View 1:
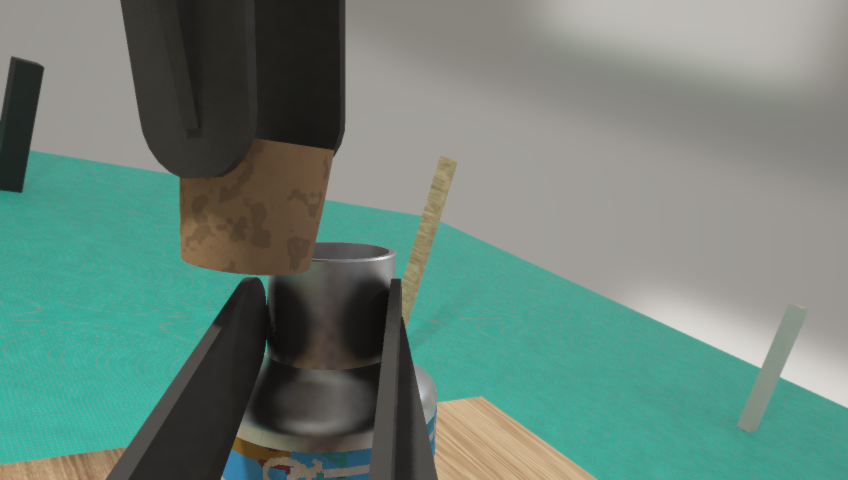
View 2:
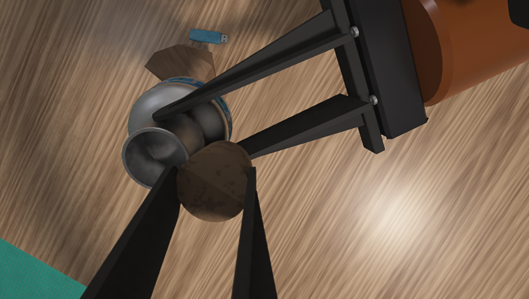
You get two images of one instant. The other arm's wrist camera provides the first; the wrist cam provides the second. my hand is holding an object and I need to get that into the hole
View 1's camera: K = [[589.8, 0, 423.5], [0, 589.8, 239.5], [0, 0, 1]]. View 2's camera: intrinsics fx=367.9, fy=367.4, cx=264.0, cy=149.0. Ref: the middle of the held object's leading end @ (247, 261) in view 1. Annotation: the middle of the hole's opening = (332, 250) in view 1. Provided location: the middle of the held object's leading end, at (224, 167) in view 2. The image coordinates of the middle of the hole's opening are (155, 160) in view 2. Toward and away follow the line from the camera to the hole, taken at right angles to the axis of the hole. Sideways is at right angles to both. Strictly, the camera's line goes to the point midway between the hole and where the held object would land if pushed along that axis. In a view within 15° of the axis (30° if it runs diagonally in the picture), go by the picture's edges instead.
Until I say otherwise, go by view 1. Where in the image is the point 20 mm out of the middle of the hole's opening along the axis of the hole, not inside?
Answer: (334, 166)
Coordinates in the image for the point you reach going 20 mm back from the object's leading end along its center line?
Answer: (258, 158)
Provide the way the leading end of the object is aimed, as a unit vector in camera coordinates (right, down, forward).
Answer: [-0.14, 0.98, 0.12]
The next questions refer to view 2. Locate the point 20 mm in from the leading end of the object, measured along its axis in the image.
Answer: (214, 184)
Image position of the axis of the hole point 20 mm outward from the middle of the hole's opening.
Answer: (138, 181)
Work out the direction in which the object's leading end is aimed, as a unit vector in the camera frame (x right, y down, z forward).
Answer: [0.10, -0.28, 0.95]
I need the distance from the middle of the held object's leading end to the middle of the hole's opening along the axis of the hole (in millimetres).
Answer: 1 mm
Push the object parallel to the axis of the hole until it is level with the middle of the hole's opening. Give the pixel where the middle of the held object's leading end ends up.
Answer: (225, 165)
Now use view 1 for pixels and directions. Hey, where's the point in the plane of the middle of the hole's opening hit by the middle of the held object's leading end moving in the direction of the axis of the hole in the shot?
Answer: (247, 268)
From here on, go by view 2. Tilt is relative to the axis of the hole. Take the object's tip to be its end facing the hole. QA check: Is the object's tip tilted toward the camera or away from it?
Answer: The tip is tilted 3.4° away from the camera.
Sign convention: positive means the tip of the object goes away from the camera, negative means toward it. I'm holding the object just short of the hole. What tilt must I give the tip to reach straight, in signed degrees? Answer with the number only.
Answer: -3.4
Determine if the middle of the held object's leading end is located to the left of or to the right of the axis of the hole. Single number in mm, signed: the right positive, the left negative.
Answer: +27
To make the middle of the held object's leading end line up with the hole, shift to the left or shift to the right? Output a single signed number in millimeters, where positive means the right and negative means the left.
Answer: -27
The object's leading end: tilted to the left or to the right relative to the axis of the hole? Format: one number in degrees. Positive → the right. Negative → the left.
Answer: +4.9
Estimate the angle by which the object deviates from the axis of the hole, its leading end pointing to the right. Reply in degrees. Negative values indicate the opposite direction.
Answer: +4.9
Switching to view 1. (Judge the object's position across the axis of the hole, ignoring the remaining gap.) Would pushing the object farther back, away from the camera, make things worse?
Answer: No
